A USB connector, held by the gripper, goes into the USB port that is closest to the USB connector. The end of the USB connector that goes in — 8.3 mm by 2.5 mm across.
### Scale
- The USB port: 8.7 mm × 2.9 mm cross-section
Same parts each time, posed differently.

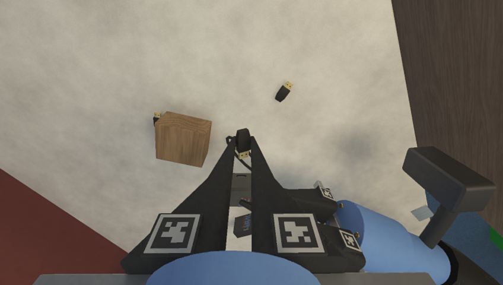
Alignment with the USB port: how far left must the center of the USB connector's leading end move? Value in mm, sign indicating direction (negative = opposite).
1.8
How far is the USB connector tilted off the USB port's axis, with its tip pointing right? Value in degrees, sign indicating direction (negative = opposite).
1.1
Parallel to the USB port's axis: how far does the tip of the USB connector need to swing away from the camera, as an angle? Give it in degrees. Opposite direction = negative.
-3.8
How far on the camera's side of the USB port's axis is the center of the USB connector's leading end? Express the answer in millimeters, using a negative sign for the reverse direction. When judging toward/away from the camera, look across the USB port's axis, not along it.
3.6
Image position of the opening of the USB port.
[241, 175]
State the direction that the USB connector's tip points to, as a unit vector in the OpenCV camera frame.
[0.00, 0.85, 0.53]

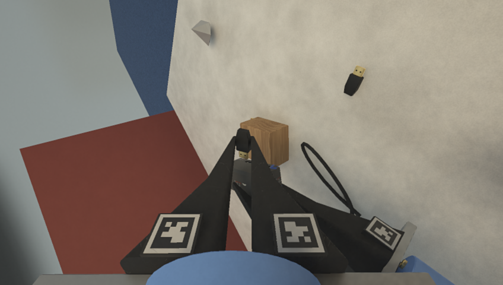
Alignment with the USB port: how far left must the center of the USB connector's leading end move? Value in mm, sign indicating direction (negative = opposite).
-3.3
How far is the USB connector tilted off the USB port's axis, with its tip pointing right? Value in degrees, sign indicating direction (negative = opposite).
-7.0
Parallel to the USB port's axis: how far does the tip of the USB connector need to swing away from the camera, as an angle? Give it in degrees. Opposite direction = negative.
-19.5
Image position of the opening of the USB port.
[248, 162]
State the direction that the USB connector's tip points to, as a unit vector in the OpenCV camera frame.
[0.00, 0.85, 0.53]
